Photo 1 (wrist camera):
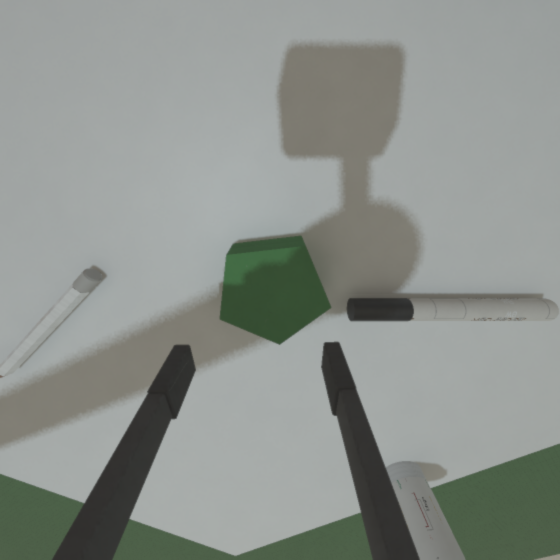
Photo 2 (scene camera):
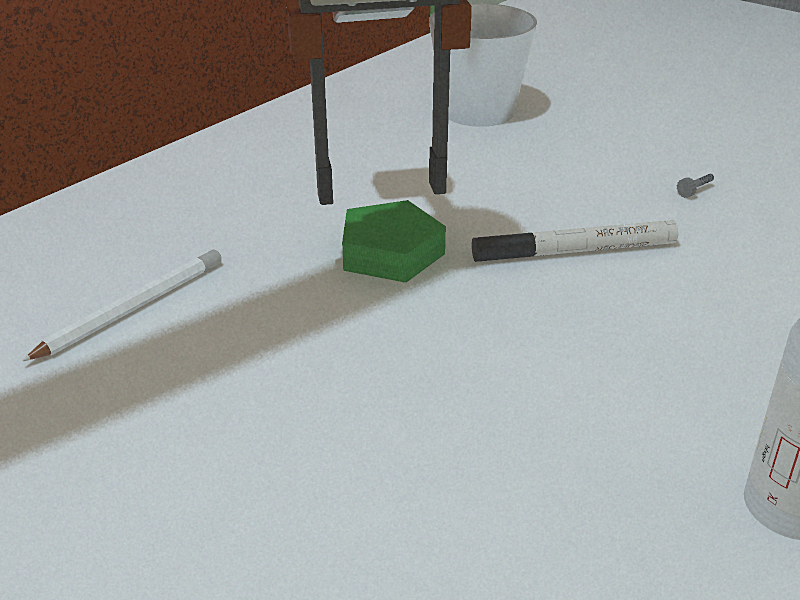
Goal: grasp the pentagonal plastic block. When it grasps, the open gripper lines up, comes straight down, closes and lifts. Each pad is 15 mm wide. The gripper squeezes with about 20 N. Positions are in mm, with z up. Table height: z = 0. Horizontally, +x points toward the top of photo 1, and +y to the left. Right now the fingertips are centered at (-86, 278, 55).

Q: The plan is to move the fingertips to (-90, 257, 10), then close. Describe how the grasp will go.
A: A finger hits the pentagonal plastic block on the way in.
